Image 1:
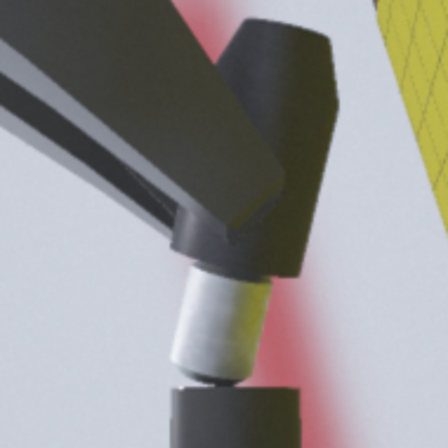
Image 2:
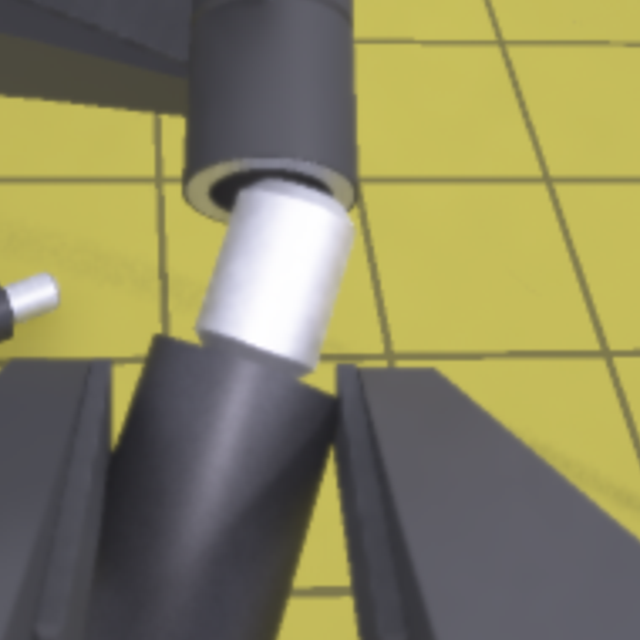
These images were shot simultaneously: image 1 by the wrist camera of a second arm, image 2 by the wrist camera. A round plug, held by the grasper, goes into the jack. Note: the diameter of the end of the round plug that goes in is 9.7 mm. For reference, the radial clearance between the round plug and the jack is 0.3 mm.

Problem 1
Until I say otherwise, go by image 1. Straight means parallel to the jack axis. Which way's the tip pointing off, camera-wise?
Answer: Away from the camera.

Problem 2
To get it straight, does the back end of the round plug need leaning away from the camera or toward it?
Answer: Away from the camera

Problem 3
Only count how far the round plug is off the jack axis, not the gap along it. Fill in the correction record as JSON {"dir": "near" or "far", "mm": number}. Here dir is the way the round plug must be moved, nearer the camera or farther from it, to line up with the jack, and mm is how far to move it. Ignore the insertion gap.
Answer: {"dir": "near", "mm": 2.5}

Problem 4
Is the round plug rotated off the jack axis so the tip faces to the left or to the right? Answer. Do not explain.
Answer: left

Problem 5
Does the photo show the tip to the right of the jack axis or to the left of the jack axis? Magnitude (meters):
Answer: 0.0031 m left

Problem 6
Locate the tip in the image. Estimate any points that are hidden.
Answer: (208,377)

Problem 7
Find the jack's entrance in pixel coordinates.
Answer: (235,388)

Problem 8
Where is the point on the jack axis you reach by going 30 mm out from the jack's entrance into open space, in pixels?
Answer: (235,134)

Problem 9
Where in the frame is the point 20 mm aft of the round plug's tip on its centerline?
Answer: (246,209)

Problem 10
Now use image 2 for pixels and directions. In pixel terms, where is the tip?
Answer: (302,195)

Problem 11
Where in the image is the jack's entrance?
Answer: (270,194)

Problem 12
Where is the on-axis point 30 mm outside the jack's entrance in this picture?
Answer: (266,596)

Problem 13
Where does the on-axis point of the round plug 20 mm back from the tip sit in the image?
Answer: (222,448)

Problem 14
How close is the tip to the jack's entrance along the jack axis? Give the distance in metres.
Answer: 0.0014 m

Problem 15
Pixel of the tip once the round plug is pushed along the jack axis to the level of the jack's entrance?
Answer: (302,179)

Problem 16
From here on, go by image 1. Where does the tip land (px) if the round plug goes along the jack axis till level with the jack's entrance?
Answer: (208,389)

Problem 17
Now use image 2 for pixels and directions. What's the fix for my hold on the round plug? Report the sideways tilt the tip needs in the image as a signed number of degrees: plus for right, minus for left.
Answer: -17°

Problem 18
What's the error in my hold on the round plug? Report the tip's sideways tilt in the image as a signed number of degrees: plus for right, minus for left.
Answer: 17°
